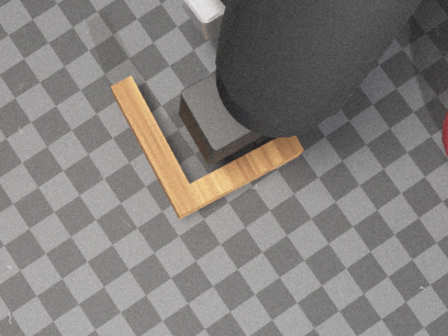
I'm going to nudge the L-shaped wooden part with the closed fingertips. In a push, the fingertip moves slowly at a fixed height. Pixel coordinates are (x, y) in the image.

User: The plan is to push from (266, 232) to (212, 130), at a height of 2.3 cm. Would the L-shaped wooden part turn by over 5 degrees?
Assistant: Yes.
